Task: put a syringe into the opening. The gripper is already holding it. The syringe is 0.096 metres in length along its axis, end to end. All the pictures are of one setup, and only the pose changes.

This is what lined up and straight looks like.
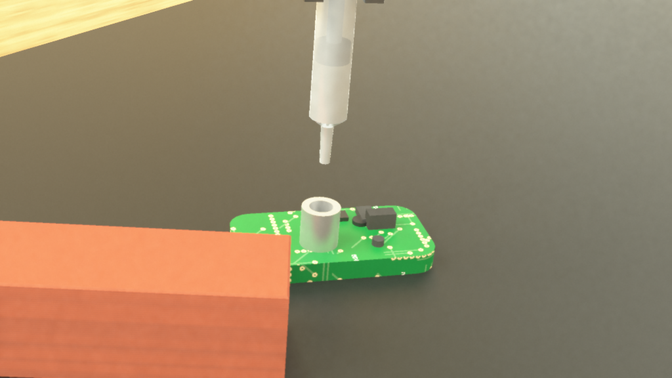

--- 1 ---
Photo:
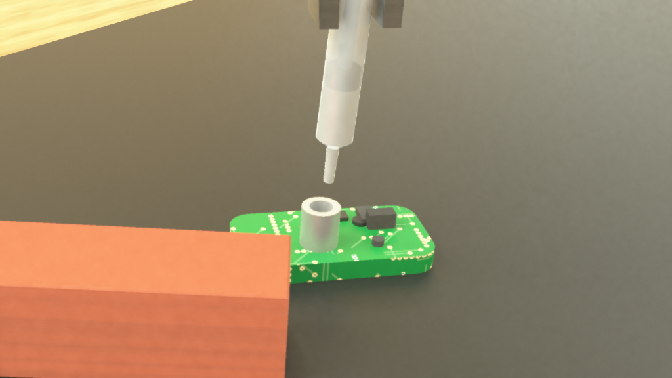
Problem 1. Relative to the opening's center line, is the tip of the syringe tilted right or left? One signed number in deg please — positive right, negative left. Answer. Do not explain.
-3
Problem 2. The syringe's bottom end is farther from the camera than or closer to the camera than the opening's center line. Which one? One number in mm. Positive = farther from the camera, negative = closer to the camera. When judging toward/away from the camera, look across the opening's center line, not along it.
0.2
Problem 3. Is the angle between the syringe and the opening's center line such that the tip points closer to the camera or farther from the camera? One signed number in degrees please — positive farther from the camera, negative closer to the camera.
3
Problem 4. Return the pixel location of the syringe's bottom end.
(328, 181)
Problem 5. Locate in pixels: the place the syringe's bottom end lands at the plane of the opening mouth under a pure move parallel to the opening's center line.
(326, 206)

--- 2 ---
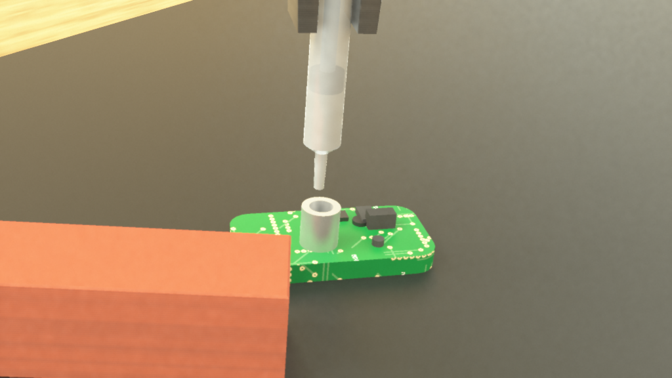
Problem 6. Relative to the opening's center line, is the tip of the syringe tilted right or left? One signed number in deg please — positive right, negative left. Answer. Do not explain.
0
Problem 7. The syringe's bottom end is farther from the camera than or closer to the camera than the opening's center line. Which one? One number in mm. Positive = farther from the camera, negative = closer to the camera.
-1.2
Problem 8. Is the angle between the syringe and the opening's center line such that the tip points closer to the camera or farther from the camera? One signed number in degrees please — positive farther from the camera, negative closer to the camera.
0
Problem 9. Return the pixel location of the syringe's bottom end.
(318, 187)
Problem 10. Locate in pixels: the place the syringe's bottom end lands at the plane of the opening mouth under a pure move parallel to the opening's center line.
(317, 207)
